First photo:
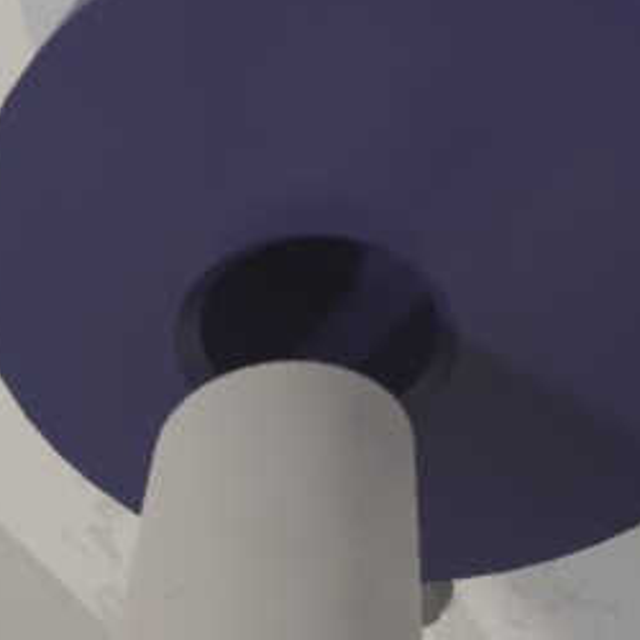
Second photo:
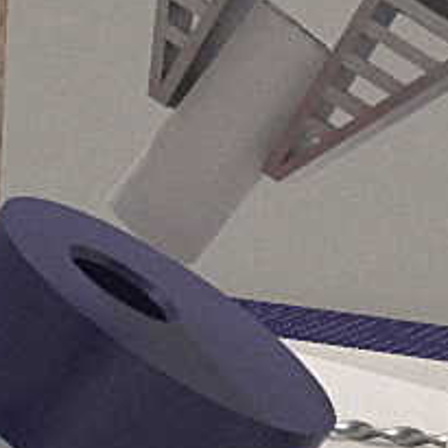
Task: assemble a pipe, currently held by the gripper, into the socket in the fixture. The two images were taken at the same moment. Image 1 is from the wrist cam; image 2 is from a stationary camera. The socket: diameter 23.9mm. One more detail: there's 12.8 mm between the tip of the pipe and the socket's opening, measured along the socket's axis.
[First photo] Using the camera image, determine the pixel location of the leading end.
[287, 456]
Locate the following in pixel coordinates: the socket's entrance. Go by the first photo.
[319, 345]
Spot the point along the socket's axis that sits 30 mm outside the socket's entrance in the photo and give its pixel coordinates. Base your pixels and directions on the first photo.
[272, 621]
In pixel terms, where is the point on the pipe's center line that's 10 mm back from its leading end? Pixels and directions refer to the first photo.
[279, 552]
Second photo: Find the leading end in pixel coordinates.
[151, 230]
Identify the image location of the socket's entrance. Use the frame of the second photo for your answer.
[124, 283]
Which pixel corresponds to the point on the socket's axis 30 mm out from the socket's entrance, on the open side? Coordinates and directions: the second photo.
[203, 165]
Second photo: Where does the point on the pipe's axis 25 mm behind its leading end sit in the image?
[224, 135]
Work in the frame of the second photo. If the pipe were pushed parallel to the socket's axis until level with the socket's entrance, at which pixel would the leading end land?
[117, 280]
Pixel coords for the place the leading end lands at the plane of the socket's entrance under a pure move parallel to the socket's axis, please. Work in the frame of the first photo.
[306, 356]
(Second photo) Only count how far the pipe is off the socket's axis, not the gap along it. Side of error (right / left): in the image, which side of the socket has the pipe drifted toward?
Left
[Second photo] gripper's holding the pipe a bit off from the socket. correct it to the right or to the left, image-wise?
to the right
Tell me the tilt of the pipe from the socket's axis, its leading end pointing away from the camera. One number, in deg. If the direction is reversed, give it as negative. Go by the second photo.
1
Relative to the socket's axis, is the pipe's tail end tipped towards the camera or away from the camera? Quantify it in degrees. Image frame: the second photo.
1° towards
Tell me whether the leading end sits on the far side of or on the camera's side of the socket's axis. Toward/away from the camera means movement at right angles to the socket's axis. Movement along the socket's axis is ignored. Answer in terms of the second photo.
Camera's side
